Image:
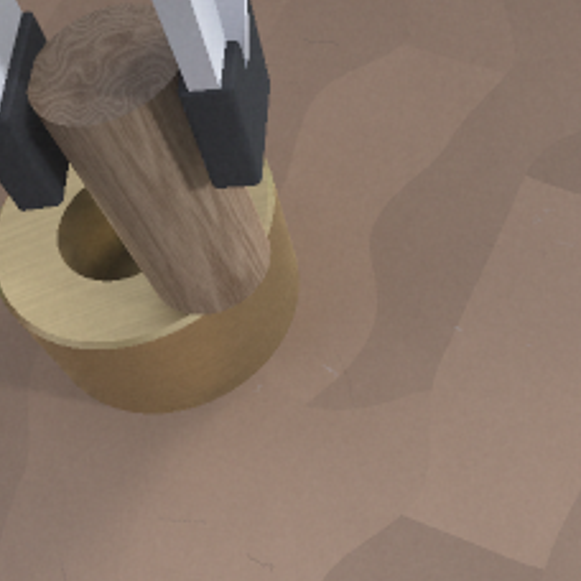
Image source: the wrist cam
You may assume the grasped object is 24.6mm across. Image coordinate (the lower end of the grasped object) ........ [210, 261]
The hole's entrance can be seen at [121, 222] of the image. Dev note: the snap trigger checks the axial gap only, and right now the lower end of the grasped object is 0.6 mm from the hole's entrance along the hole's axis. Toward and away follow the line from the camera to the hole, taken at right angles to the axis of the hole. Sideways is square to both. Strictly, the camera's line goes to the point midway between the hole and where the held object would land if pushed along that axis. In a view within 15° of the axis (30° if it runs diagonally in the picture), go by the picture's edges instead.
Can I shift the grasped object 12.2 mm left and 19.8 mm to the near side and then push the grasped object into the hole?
No. That move goes the wrong way. Move the grasped object 12.2 mm left and 19.8 mm to the far side. Then guide it straight in.
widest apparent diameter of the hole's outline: 138 px
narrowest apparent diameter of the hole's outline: 103 px
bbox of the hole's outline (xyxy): [57, 167, 187, 281]
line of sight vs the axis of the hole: 36.5°
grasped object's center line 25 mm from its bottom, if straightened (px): [180, 196]
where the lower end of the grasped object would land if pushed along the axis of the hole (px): [210, 262]
